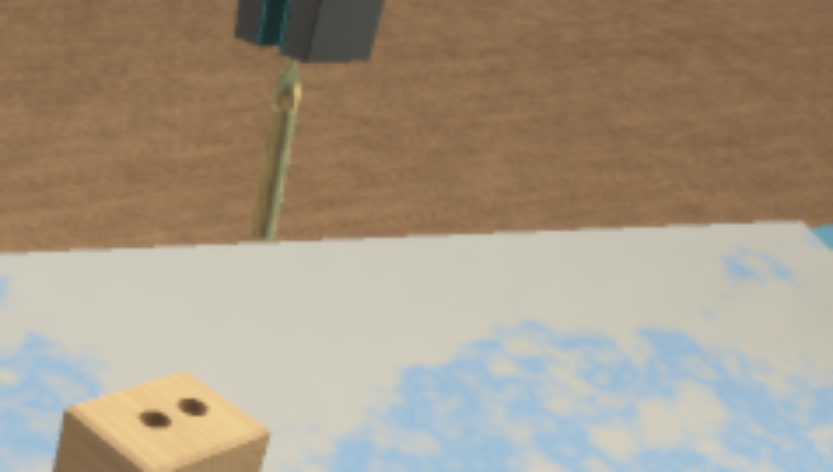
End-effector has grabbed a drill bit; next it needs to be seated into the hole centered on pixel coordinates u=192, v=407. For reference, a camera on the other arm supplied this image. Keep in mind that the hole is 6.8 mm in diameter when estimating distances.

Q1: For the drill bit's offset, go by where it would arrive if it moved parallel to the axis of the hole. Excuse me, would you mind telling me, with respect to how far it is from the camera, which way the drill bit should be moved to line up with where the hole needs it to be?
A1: Nearer the camera

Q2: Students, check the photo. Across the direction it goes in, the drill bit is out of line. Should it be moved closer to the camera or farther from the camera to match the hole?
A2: Closer

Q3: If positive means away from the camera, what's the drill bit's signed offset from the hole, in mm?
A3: +5.2 mm

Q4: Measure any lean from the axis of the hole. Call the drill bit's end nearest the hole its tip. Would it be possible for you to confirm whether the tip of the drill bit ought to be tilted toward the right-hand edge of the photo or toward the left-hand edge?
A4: It ought to be tilted toward the left-hand edge.

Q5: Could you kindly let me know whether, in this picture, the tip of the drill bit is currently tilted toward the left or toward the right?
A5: The tip is tilted toward the right.

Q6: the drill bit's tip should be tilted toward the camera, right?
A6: no

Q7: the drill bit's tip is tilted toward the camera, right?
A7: yes

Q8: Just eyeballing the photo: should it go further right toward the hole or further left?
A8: It should go further left.

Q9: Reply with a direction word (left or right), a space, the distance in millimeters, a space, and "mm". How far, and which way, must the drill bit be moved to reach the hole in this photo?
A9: left 4.9 mm
